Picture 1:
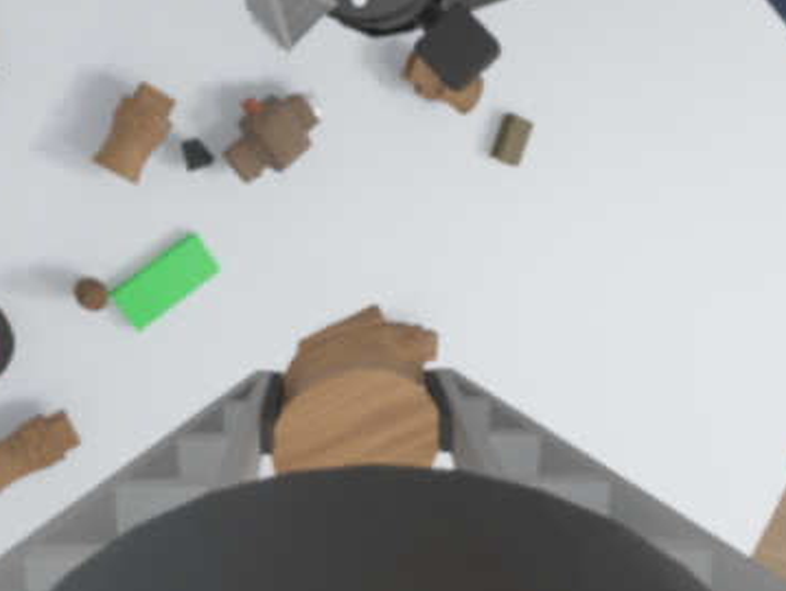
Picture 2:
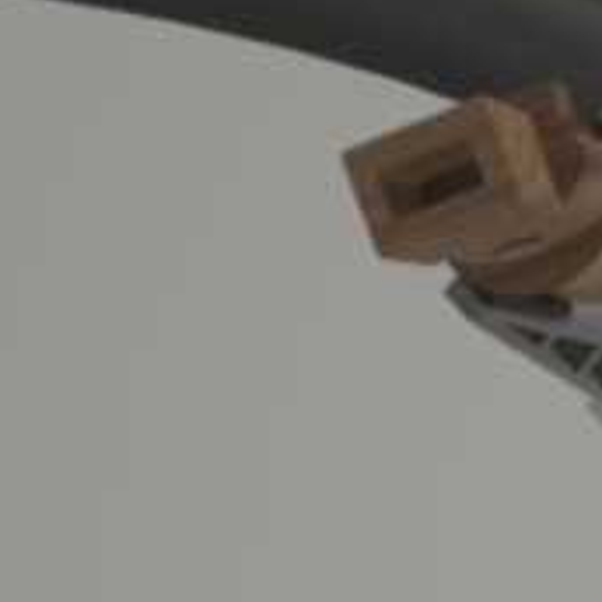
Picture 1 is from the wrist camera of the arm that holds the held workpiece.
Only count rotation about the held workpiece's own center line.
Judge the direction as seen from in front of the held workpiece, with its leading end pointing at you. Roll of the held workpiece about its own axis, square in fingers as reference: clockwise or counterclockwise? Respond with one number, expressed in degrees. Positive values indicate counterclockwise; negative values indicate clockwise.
-26
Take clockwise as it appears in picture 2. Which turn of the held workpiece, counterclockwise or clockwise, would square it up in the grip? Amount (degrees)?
counterclockwise, 26 degrees
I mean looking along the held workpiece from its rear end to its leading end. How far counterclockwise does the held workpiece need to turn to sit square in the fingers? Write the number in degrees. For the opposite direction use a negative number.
-26
